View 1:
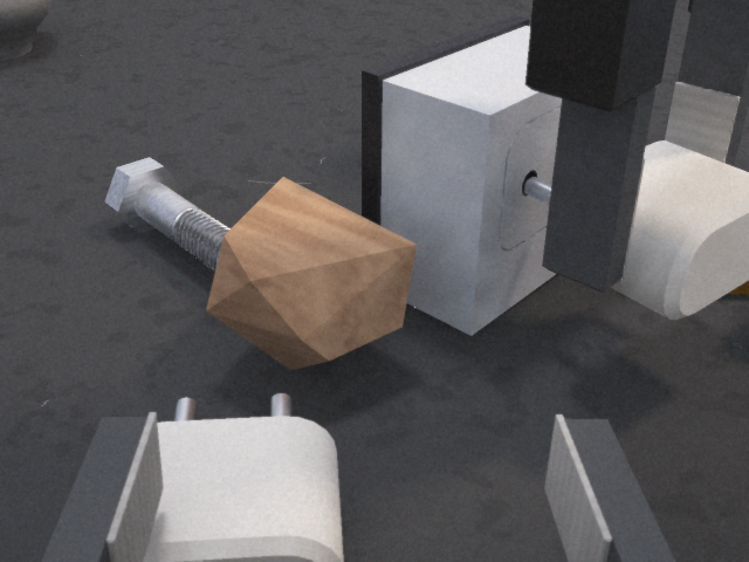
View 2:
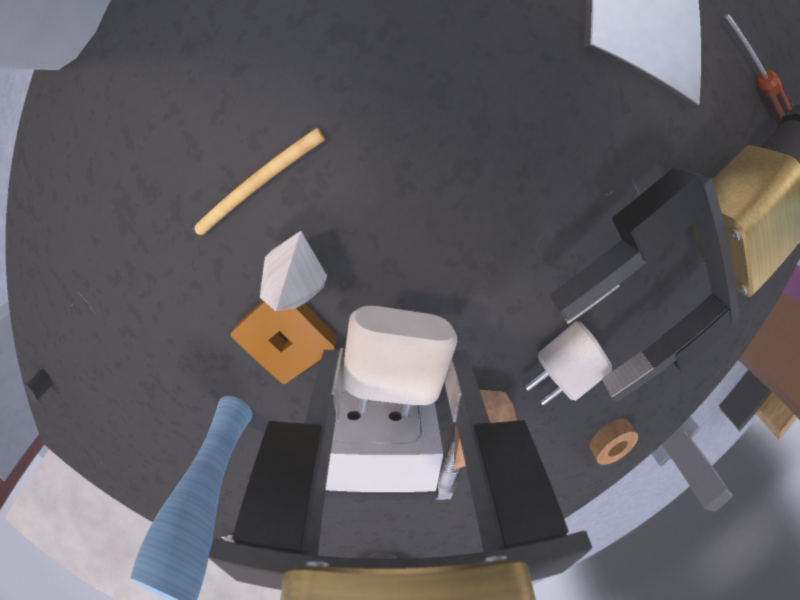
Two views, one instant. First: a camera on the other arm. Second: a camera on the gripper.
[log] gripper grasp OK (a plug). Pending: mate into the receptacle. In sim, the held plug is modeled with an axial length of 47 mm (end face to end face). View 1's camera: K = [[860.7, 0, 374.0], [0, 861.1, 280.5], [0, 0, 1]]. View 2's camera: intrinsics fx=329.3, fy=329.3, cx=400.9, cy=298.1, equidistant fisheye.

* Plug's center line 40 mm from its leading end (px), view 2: [401, 338]
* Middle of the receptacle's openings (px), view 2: [374, 416]
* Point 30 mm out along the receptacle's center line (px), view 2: [373, 364]
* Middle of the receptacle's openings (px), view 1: [551, 170]
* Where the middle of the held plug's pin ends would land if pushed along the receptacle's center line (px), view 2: [384, 419]
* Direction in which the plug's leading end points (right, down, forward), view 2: [-0.19, 0.89, 0.42]

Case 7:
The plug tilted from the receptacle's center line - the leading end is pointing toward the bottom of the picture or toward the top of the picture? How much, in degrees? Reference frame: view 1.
Up, 4°

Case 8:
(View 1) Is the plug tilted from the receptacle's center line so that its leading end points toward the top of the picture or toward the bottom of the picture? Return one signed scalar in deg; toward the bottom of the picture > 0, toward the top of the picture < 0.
-4
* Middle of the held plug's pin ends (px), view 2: [384, 413]

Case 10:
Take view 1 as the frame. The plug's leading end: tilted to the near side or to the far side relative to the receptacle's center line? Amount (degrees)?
Far side, 8°

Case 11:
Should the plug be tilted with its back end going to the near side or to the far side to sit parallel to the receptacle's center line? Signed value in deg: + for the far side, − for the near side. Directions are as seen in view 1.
8
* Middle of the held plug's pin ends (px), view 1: [556, 173]
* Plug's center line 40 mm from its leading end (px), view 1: [704, 241]
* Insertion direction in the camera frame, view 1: [-0.74, -0.37, 0.56]
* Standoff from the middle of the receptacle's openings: 0.42 cm

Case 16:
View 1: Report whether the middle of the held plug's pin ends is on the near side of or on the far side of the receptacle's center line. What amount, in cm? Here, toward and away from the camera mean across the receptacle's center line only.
Near side, 0.49 cm

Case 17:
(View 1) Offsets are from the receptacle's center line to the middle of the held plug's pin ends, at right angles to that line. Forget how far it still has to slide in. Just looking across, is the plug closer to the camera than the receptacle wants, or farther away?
closer
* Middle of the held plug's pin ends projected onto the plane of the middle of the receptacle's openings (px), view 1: [542, 168]
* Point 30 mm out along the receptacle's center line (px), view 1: [665, 210]

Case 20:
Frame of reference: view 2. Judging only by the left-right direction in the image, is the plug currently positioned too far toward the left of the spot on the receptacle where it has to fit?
No

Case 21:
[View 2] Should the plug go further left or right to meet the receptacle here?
left
